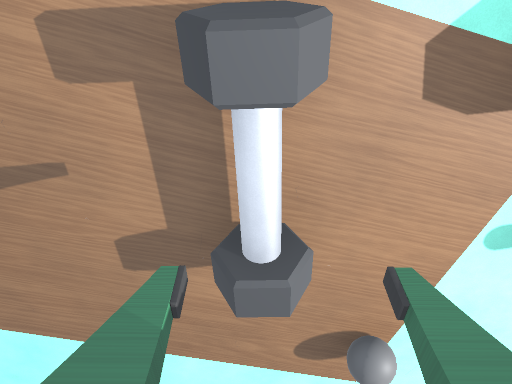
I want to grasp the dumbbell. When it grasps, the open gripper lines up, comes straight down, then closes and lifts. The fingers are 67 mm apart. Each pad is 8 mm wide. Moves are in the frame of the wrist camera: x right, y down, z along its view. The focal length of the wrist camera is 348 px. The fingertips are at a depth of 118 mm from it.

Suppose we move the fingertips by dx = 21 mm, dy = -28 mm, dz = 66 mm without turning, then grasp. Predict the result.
A finger hits the dumbbell on the way in.
